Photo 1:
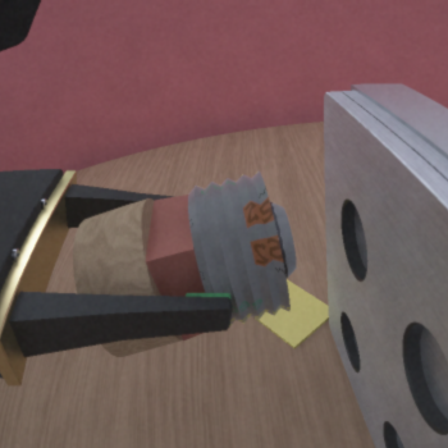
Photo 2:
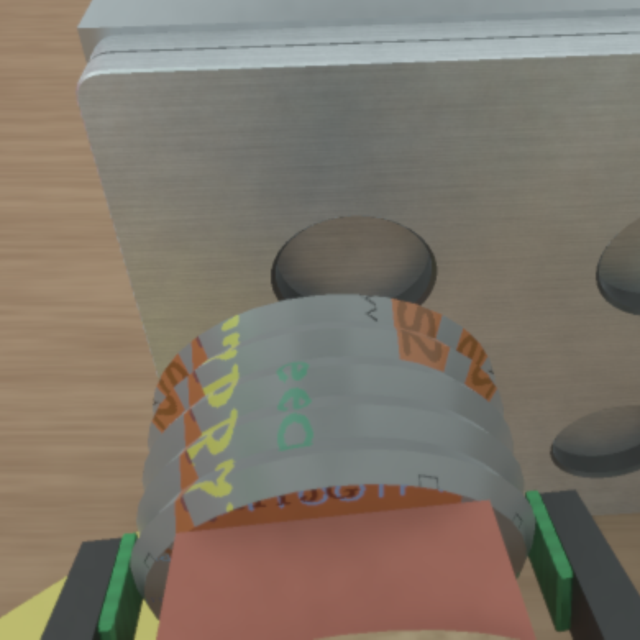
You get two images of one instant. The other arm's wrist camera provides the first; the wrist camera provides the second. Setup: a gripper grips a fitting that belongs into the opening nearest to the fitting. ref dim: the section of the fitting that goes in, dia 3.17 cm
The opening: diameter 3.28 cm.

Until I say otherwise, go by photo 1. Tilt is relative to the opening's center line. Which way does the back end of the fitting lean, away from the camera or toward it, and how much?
Toward the camera, 1.8 degrees.

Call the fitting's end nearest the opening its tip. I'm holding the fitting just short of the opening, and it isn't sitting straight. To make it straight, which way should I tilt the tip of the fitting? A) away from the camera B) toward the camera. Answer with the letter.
B

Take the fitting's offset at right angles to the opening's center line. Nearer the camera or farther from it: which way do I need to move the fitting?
Nearer the camera.

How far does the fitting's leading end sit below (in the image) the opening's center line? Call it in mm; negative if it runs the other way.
-6

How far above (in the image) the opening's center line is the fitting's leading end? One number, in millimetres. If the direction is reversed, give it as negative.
6

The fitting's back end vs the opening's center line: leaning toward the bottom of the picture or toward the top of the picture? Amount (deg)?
down, 2.0°

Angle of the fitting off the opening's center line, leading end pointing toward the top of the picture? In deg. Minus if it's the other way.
2.0
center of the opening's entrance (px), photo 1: (353, 240)
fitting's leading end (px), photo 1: (288, 237)
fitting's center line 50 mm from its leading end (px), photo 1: (169, 268)
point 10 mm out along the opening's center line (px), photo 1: (329, 244)
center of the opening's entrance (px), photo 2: (354, 277)
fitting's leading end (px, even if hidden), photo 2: (325, 375)
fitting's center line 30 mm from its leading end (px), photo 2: (337, 549)
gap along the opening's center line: 26 mm
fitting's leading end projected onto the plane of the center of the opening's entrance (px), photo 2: (323, 270)
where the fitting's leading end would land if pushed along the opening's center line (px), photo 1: (348, 227)

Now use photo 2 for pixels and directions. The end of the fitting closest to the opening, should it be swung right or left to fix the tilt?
It should be swung right.

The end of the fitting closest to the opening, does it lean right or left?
It leans left.

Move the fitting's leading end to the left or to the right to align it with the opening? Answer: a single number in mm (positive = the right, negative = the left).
6

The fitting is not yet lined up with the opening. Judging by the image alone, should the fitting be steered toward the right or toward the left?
Toward the right
